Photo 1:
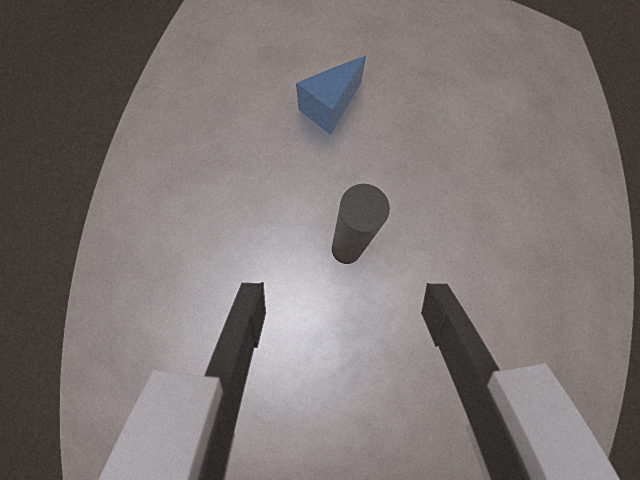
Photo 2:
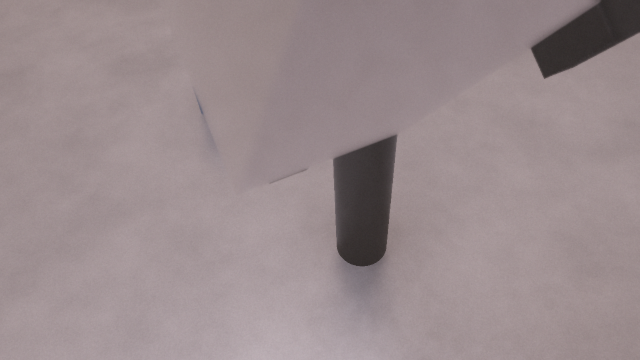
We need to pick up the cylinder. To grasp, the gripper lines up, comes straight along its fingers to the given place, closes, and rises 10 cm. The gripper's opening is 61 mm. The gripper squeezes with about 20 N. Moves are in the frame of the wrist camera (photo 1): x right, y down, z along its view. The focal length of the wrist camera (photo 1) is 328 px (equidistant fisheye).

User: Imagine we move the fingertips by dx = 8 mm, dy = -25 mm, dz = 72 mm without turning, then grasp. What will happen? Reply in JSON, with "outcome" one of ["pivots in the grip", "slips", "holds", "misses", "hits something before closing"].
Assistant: {"outcome": "holds"}
